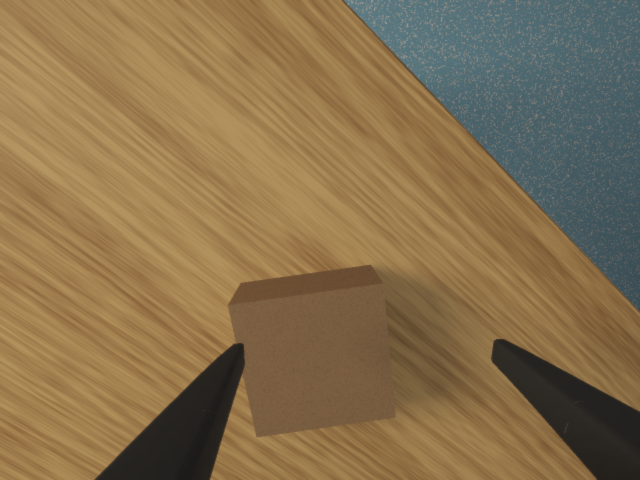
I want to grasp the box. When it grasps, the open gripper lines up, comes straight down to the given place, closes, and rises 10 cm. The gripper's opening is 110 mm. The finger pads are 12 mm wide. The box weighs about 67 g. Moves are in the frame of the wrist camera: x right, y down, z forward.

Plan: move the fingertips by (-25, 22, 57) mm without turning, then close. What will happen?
It's held firmly, and lifts cleanly.

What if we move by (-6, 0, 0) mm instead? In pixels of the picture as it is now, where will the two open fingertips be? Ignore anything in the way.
(230, 354) and (479, 349)

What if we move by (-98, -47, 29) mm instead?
(71, 245) and (282, 244)

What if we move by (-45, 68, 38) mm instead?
(180, 451) and (376, 446)

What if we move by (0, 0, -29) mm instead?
(224, 384) and (537, 378)

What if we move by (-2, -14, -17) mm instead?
(229, 333) and (511, 329)

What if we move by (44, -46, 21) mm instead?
(342, 247) and (556, 246)

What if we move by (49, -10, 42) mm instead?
(348, 310) and (537, 307)
